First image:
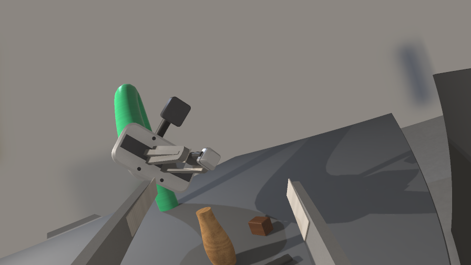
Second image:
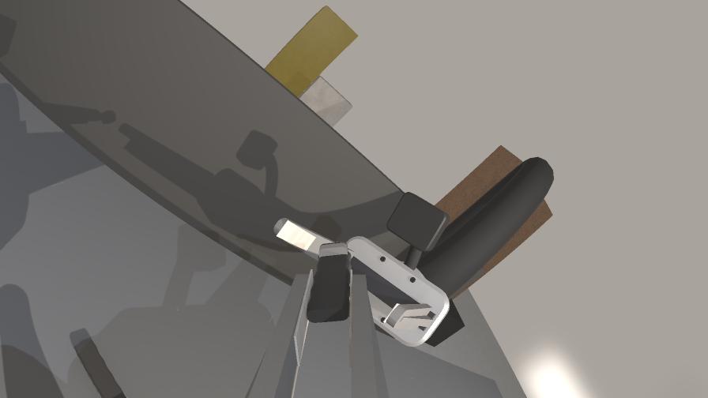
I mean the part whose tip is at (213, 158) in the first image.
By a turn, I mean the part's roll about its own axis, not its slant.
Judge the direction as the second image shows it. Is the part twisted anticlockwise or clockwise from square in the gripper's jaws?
anticlockwise
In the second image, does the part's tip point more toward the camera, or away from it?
away
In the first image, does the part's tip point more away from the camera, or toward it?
toward
